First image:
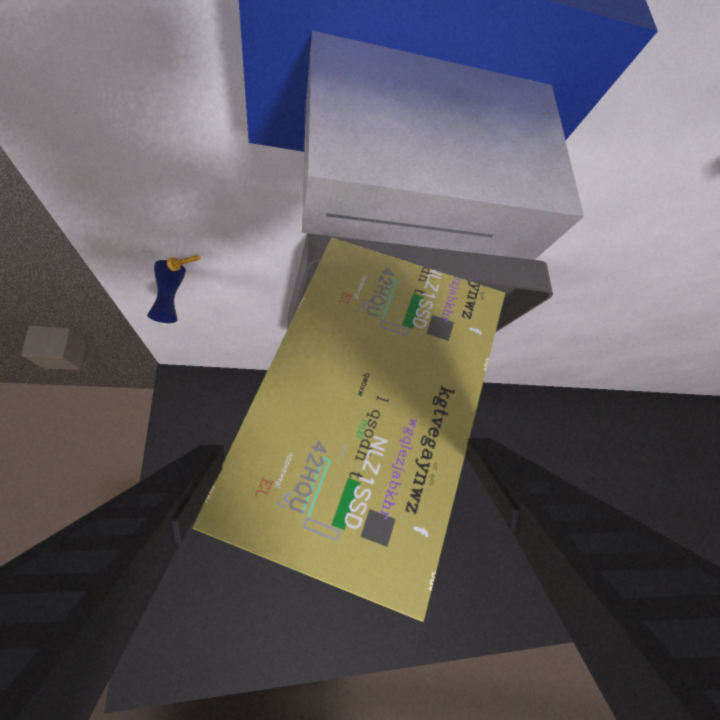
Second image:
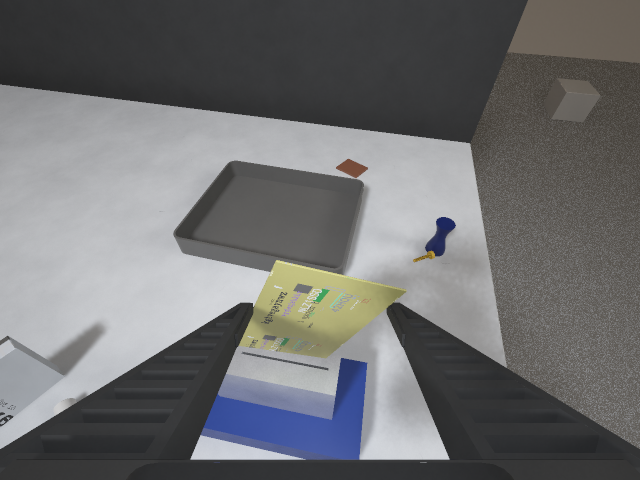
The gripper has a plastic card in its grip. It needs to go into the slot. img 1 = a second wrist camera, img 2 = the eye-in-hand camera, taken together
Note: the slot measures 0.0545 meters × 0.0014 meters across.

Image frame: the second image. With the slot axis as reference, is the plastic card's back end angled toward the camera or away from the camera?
toward
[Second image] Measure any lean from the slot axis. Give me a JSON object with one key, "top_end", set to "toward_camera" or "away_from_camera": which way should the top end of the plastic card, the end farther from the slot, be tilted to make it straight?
{"top_end": "away_from_camera"}
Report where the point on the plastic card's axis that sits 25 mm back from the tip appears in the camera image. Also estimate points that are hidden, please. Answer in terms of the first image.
[390, 336]
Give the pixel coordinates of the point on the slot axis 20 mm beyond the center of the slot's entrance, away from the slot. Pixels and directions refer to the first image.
[417, 283]
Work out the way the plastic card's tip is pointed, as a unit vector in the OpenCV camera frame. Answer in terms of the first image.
[0.34, -0.87, 0.35]
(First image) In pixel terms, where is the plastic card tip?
[416, 264]
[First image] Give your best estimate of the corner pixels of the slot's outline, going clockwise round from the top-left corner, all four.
[329, 213], [491, 234], [489, 237], [328, 216]
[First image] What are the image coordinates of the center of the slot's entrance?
[413, 226]
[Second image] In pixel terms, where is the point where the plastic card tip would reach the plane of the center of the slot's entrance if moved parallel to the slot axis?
[284, 360]
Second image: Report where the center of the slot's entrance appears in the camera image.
[284, 360]
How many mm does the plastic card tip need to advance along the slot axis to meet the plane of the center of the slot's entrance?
13.8 mm
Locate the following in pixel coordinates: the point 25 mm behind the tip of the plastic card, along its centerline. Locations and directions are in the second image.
[295, 335]
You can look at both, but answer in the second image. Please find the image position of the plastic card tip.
[282, 351]
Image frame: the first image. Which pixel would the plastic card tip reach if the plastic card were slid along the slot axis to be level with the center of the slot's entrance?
[413, 226]
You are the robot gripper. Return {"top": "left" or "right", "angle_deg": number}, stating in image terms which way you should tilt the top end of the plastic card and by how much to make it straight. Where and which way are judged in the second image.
{"top": "left", "angle_deg": 19}
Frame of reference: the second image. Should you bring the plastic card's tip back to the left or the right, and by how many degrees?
The right, 19°
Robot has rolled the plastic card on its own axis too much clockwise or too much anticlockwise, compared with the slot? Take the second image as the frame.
anticlockwise
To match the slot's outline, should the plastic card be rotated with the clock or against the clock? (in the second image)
with
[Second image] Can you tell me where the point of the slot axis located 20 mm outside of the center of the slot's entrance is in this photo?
[281, 347]
